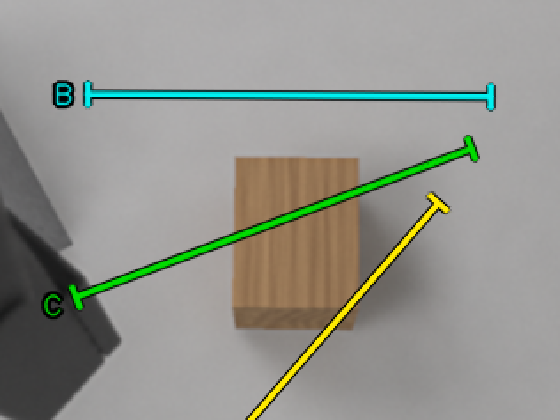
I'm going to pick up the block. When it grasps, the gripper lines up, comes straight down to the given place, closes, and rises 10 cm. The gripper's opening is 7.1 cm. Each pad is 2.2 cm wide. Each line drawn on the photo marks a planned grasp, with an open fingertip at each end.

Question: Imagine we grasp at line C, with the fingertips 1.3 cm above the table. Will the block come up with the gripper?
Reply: Yes.
